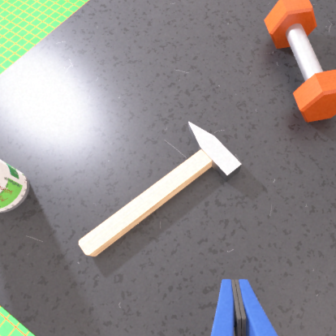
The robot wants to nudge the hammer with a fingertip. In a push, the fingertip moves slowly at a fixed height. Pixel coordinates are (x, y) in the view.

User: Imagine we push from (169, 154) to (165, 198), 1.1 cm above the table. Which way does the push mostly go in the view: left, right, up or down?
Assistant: down

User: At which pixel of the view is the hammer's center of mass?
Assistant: (207, 158)

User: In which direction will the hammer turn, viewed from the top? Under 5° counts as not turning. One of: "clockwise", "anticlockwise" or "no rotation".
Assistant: anticlockwise
